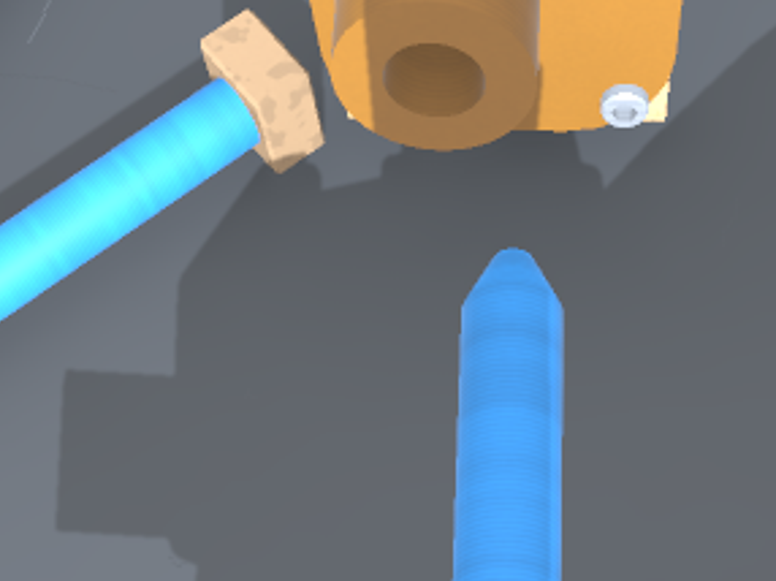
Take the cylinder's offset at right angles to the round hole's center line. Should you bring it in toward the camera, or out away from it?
In toward the camera

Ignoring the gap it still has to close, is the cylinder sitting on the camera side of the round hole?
No

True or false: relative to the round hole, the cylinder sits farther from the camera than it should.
True

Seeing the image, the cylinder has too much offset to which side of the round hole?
The right

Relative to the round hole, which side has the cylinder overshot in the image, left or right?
Right

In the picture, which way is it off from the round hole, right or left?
right

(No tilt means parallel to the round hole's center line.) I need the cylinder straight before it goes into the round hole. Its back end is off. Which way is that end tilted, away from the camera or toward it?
Toward the camera.

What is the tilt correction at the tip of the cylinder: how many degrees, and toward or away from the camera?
3° toward the camera

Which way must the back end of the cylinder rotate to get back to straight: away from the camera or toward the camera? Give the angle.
Away from the camera, 3°
